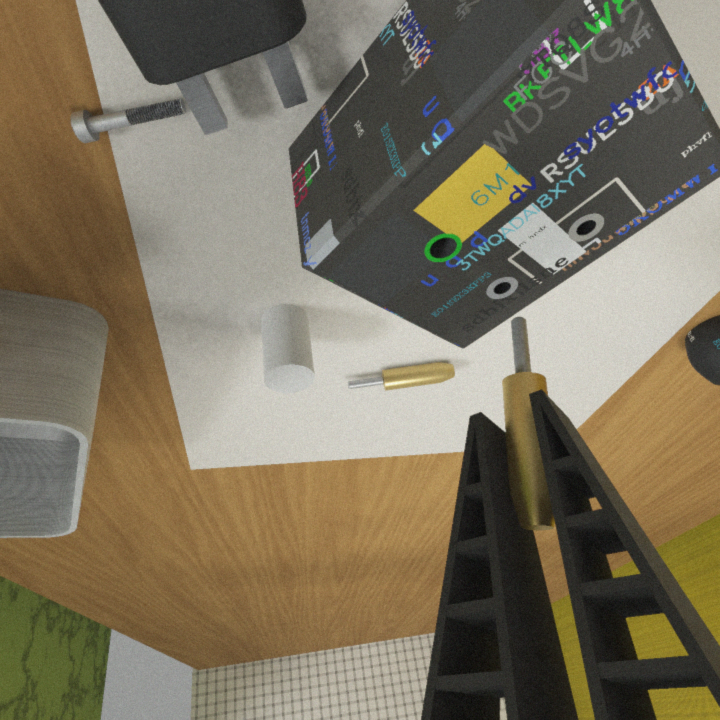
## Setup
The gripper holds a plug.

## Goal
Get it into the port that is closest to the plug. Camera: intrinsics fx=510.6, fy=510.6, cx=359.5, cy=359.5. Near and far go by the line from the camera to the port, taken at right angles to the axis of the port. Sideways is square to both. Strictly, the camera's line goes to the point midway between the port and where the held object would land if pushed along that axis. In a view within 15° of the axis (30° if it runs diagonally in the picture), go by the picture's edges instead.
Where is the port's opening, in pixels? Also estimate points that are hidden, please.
(502, 288)
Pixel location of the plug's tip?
(518, 319)
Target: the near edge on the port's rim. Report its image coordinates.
(499, 283)
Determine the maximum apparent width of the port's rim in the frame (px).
19 px
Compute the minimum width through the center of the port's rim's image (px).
11 px
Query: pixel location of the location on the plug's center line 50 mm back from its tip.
(535, 512)
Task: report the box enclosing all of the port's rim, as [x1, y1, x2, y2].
[493, 281, 510, 294]
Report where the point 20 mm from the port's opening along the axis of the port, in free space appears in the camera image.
(526, 346)
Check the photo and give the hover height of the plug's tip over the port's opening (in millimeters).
9 mm
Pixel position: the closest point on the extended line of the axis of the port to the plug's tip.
(512, 312)
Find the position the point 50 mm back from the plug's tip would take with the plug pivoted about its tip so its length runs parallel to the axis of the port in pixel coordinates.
(595, 501)
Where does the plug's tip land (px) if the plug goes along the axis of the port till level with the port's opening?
(508, 295)
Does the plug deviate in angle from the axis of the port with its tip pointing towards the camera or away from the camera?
towards
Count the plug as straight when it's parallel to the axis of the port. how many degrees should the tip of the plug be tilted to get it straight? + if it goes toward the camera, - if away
-3°
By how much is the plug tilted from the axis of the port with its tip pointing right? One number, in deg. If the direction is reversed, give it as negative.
14
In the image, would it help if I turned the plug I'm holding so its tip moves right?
No
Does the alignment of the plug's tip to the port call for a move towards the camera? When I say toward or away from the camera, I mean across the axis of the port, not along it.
yes
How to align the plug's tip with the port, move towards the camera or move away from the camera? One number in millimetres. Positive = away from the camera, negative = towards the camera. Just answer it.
-4
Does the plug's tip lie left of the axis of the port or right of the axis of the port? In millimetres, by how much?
right, 1 mm
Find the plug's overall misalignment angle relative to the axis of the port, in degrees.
15°
